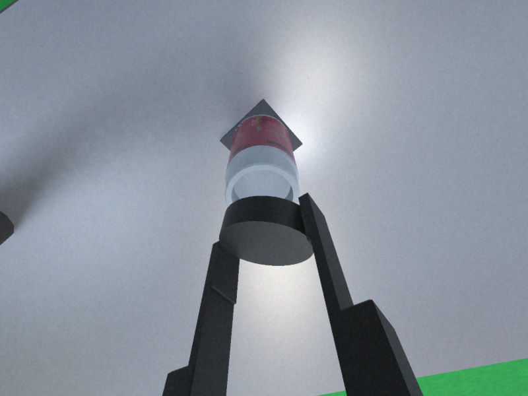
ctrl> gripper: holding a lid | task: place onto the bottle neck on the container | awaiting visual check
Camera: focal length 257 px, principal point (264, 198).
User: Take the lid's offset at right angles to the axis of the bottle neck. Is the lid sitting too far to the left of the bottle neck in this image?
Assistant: No
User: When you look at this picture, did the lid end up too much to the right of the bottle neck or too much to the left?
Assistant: right
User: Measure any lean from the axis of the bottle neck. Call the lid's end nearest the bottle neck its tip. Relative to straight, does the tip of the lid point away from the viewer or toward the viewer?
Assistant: toward
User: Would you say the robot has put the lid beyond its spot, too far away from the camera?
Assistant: Yes
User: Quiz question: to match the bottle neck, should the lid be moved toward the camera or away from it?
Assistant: Toward it
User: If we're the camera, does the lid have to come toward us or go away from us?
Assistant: toward us
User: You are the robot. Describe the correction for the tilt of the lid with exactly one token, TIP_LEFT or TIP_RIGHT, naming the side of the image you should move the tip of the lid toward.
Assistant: TIP_LEFT
